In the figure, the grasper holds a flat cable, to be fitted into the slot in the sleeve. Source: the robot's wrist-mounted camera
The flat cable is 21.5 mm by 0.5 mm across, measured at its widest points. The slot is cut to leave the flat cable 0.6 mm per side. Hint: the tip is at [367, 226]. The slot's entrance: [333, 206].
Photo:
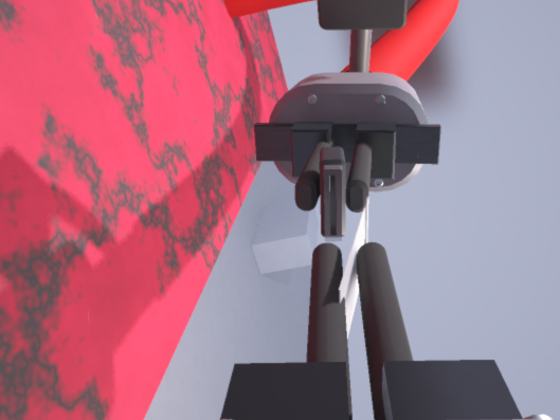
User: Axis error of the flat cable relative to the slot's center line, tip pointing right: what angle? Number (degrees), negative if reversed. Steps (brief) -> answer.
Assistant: Tip at [367, 226]
30 mm back along its center line: [355, 270]
If it were straight, that would be at [376, 271]
The difference has a component of 20.5 px left
At about 3.6 px/mm, that's 20.5 / 3.6 = 5.7 mm
Its back end leans asin(5.7 / 30) = 11° that way, so its tip points right
Answer: 11
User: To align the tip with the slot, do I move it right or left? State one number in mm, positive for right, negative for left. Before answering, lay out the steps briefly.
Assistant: Tip at [367, 226], slot at [333, 206]
Gap along the axis ≈ 6.1 mm
Pushed straight in, it lands at [365, 218]
Its miss has a component of 31.2 px right
Scale that way ≈ 2.88 px/mm
Offset = 31.2 / 2.88 = 10.8 mm
Answer: -10.8
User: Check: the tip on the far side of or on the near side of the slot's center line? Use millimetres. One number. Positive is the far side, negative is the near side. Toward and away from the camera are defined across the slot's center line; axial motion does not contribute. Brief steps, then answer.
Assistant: Tip at [367, 226], slot at [333, 206]
Gap along the axis ≈ 6.1 mm
Pushed straight in, it lands at [365, 218]
Its miss has a component of 15.9 px to the far side
Scale that way ≈ 2.64 px/mm
Offset = 15.9 / 2.64 = 6.0 mm
Answer: 6.0
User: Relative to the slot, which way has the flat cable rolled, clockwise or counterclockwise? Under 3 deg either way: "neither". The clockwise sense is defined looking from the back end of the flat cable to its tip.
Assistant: neither
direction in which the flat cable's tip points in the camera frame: [0.18, -0.36, 0.91]
